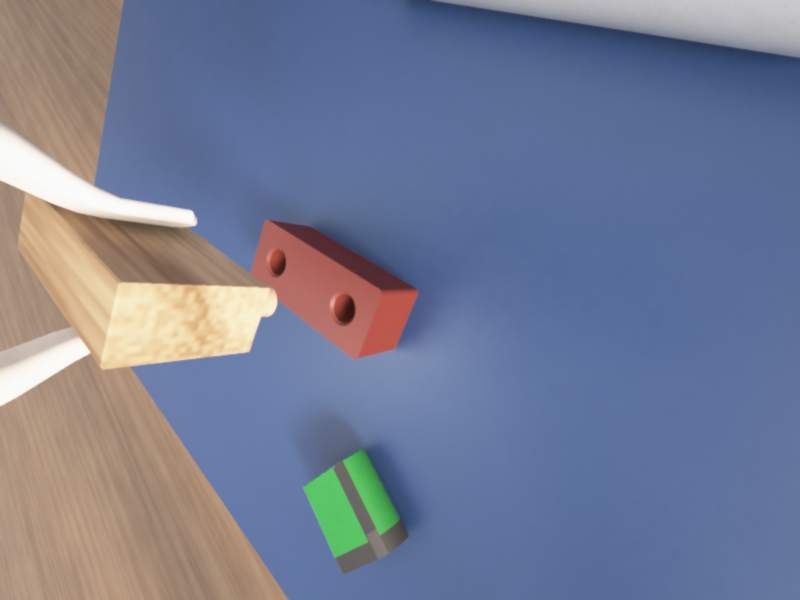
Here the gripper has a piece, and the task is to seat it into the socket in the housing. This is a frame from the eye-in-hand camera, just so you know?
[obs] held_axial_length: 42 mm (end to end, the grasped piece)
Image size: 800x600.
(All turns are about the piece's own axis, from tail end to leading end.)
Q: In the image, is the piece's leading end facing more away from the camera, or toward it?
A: Away

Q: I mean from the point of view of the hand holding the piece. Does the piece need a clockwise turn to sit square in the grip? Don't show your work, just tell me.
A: No

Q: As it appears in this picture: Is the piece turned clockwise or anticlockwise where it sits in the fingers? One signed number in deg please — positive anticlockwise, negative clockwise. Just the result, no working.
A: -24

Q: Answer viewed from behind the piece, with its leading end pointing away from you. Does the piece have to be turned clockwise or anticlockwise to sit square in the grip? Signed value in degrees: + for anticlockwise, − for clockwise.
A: 24

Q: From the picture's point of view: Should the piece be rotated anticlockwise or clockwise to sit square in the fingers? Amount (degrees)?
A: Anticlockwise, 24 degrees
